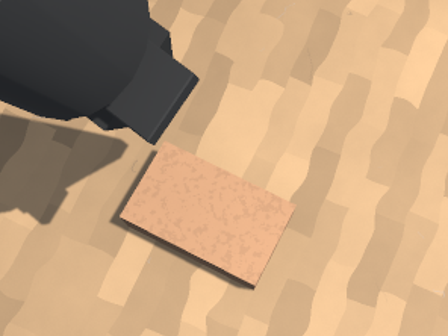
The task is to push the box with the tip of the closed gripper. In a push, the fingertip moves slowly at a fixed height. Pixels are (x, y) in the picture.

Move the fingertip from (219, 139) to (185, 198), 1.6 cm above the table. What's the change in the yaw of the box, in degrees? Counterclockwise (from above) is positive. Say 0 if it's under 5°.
28
